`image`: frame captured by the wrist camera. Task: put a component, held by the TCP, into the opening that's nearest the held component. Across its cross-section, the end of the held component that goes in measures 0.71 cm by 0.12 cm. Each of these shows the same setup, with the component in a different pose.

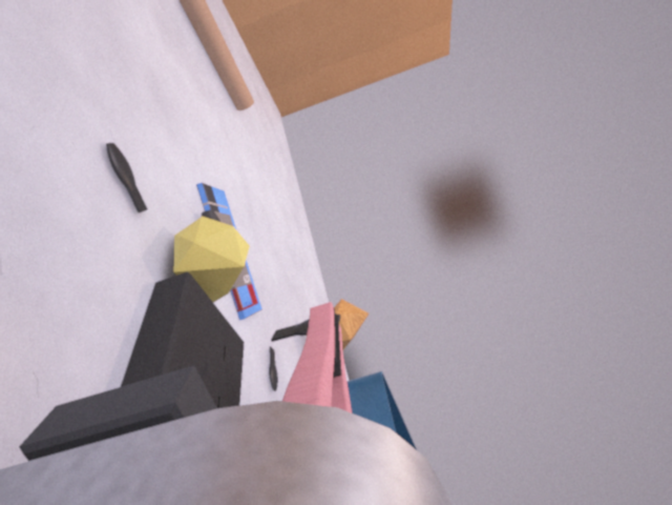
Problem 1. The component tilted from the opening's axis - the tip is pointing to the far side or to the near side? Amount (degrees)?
Far side, 12°
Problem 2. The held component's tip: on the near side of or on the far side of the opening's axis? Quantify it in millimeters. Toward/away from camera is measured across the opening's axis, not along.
Near side, 5.1 mm
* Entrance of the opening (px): (224, 353)
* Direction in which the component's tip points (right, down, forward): [-0.90, 0.30, 0.32]

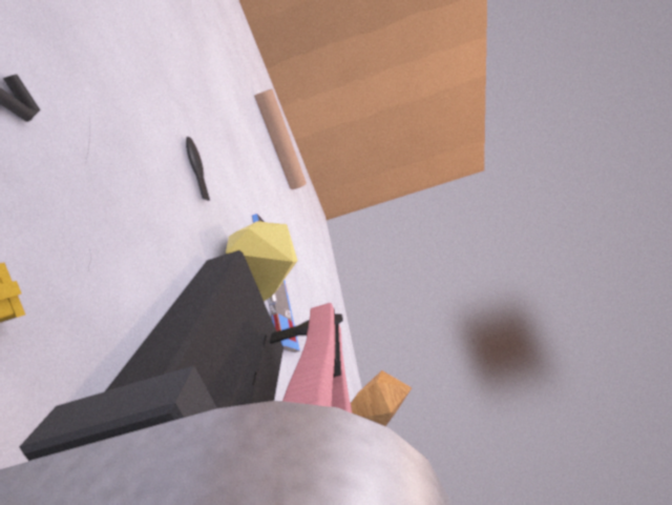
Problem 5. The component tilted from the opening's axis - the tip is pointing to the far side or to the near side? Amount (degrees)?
0°
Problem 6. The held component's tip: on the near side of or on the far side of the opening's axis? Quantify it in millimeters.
0.0 mm
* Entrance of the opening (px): (265, 340)
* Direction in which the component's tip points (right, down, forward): [-0.95, 0.29, 0.09]
